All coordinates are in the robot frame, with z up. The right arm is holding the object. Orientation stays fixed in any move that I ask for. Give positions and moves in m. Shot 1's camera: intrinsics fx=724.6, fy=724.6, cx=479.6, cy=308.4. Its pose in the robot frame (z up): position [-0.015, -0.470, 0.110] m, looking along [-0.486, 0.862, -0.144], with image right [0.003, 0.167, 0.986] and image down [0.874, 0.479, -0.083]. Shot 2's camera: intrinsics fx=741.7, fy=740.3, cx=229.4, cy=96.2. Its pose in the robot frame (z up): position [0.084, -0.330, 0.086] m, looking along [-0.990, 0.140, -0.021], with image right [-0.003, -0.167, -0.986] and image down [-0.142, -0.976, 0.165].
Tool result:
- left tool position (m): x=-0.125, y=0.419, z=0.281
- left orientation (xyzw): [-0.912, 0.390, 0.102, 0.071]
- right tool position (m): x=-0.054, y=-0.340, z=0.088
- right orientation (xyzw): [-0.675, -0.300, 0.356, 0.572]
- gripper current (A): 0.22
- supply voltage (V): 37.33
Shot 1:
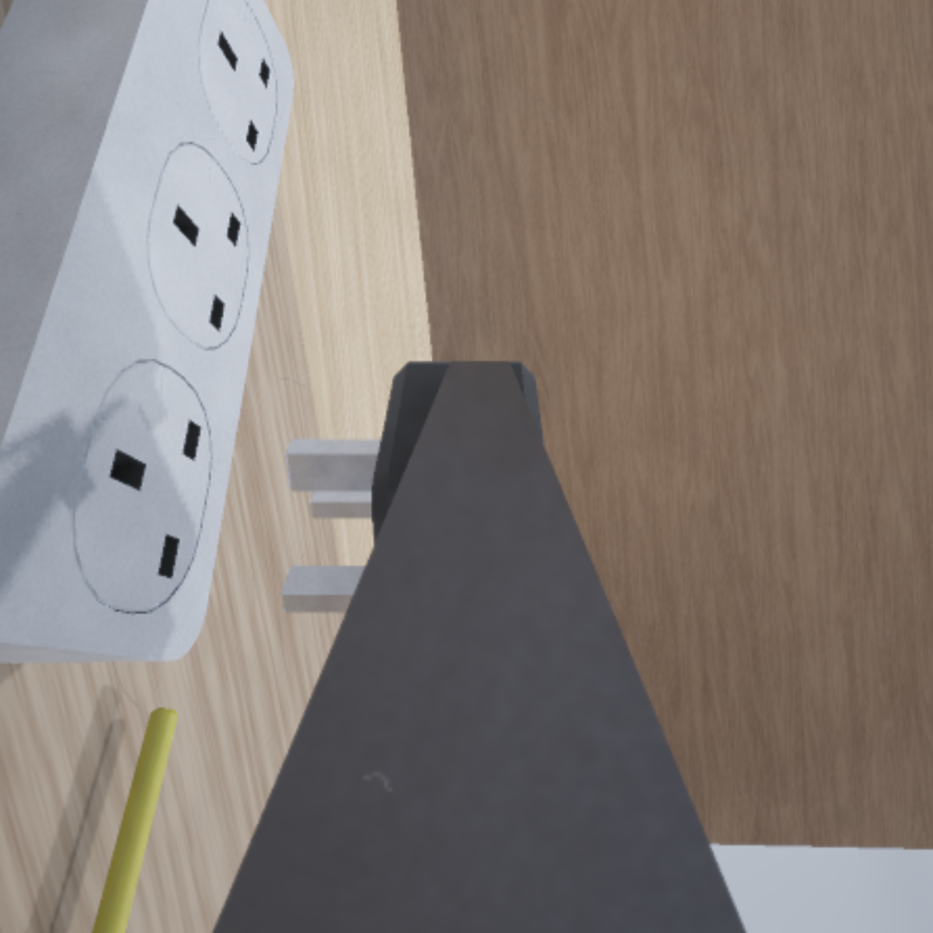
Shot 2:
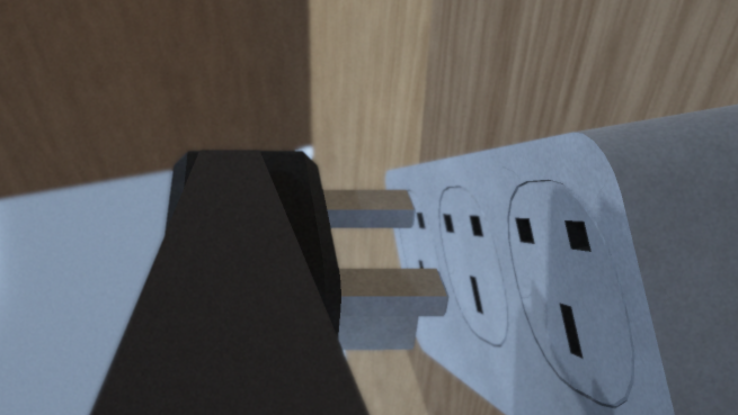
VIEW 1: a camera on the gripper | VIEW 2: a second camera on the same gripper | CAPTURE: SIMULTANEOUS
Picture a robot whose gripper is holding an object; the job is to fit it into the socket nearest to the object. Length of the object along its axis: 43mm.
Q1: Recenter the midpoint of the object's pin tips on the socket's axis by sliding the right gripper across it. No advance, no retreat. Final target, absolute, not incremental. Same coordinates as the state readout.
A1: x=-0.057, y=-0.344, z=0.088
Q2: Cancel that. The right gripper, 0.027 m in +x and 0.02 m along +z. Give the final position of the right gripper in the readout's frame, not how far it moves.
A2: x=-0.027, y=-0.340, z=0.108
